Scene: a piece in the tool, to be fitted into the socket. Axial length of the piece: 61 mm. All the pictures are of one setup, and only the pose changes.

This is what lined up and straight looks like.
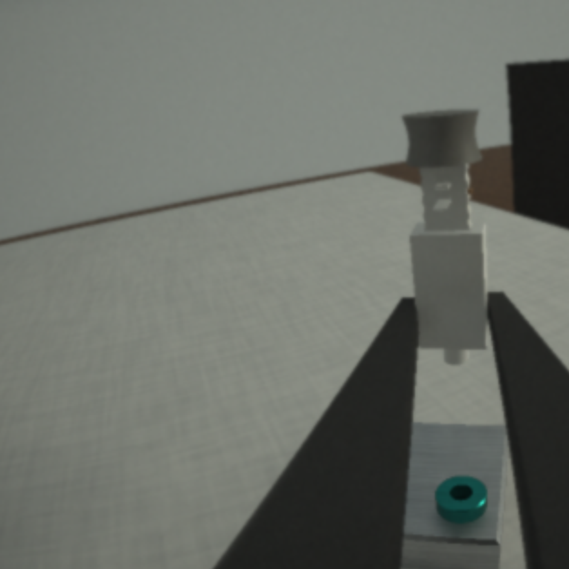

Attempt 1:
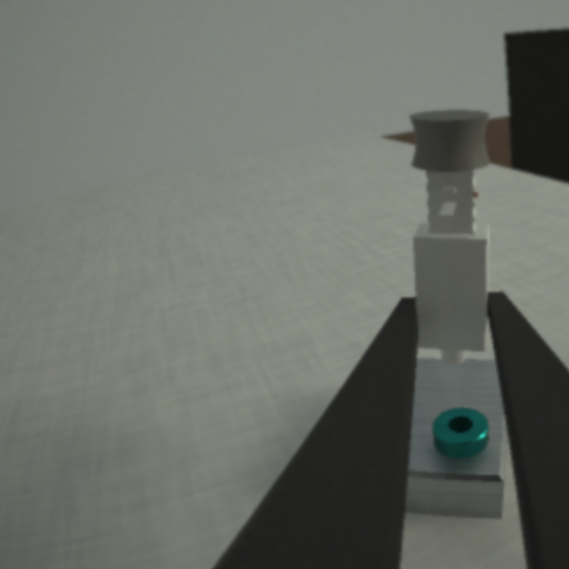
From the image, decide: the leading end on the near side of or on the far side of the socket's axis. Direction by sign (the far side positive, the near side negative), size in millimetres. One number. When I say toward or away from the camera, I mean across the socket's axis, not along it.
-1
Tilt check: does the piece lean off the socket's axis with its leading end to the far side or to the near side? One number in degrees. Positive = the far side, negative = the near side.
0
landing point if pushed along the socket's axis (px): (456, 427)

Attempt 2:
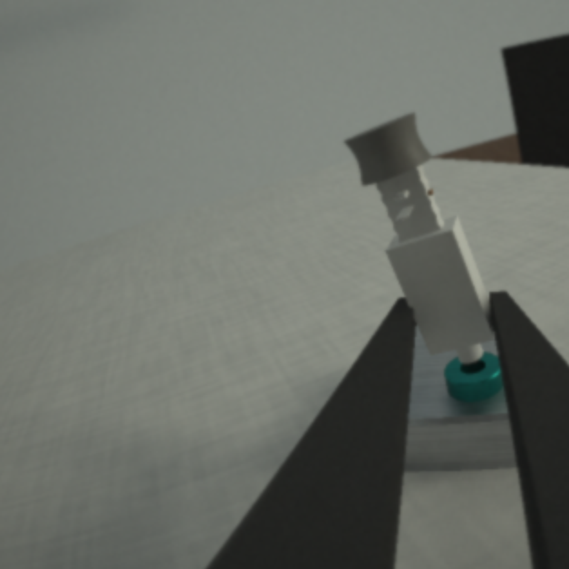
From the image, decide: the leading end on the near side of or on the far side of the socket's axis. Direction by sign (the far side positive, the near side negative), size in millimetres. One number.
-6
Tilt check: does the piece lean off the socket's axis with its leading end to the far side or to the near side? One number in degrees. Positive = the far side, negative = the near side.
-1
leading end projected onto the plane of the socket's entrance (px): (475, 377)

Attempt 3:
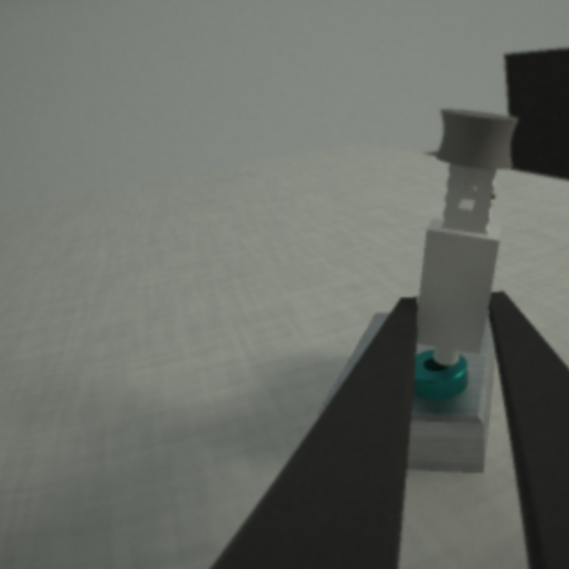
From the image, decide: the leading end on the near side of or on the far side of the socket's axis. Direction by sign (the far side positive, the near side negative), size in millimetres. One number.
-2
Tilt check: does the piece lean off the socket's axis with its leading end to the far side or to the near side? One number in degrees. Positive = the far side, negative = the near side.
1
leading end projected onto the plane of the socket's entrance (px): (446, 368)

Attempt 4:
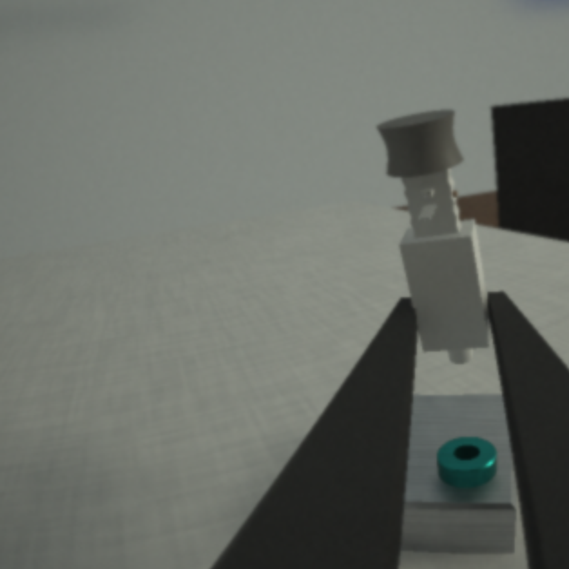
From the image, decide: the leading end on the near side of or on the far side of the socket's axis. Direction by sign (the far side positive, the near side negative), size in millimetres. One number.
7
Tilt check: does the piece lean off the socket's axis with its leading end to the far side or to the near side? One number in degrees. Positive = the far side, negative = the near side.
9
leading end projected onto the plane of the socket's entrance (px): (464, 438)

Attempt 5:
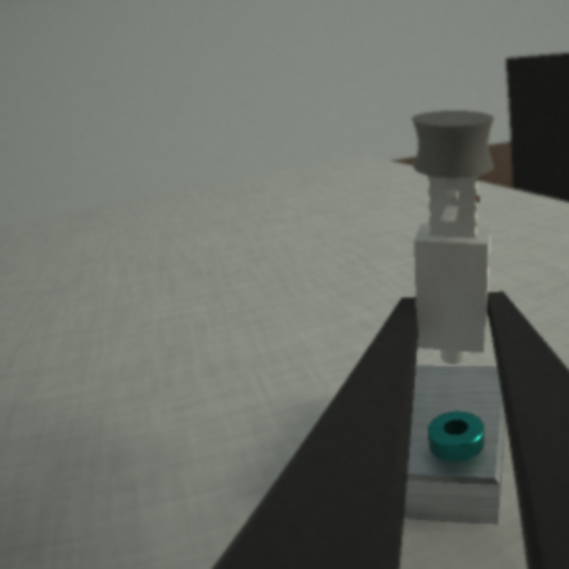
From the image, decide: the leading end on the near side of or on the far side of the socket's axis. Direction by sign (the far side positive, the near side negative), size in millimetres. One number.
0
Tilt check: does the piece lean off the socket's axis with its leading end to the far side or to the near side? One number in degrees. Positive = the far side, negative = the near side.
6
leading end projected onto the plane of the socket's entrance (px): (455, 427)

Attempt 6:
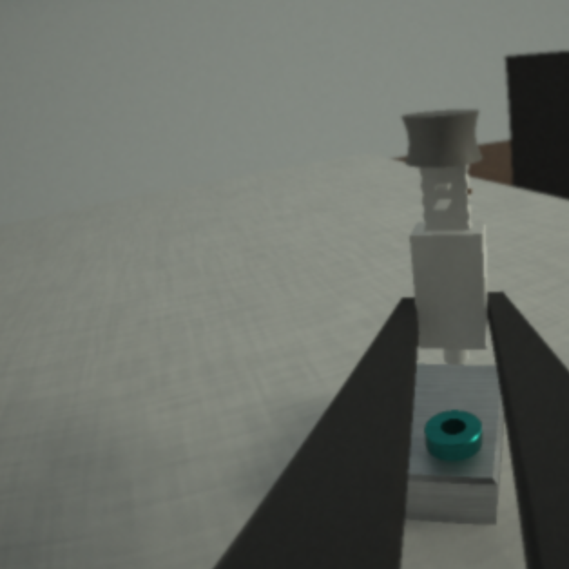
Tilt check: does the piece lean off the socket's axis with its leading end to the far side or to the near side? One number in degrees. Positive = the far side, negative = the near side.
0
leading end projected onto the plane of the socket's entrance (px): (458, 426)

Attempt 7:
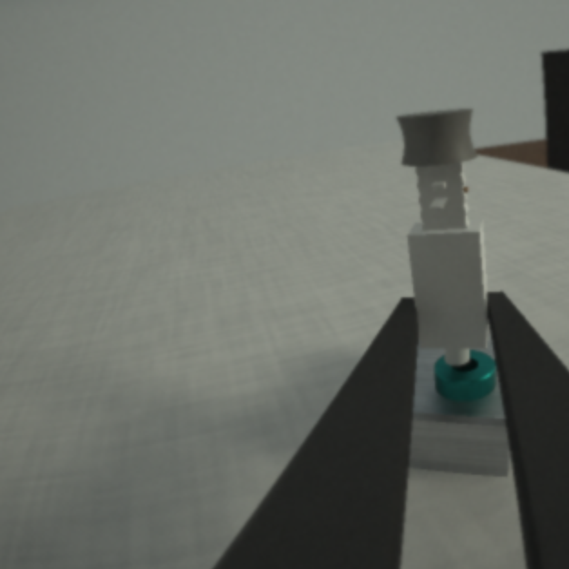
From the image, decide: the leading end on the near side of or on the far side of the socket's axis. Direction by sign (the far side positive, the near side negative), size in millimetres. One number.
-1
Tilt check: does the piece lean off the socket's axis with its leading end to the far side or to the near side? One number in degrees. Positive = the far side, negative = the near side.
-1
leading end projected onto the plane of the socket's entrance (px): (457, 366)
